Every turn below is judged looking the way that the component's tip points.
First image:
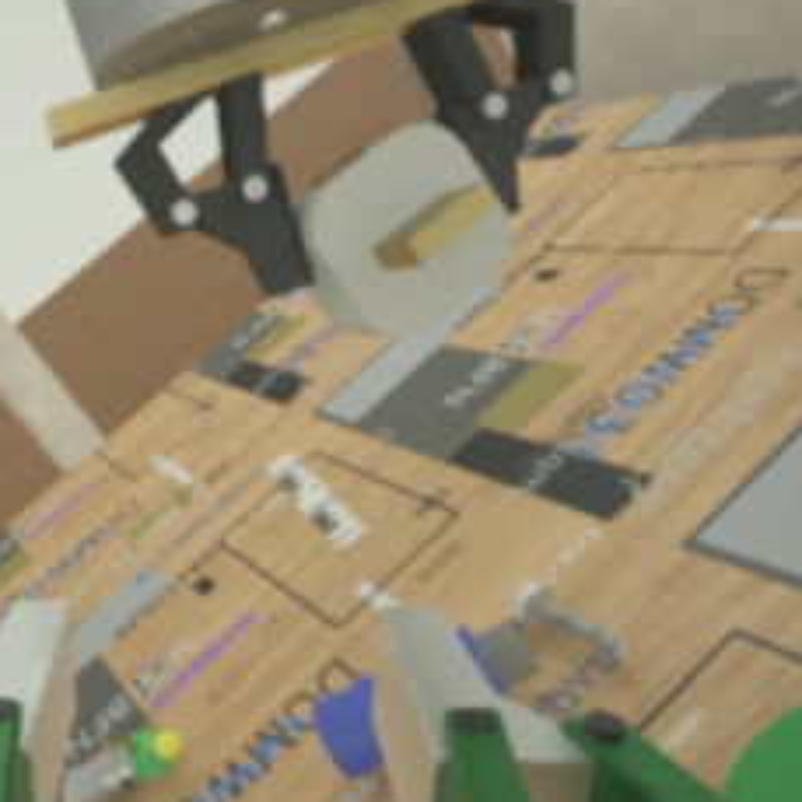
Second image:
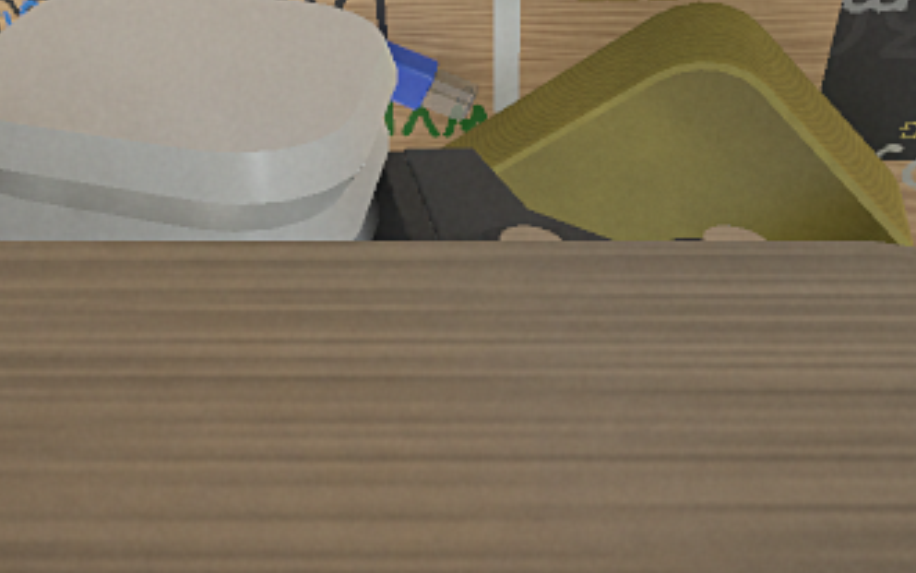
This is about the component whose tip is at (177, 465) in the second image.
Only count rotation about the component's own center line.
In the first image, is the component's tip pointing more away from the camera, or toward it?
toward

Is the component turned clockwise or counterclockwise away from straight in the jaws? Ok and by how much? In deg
clockwise, 18 degrees
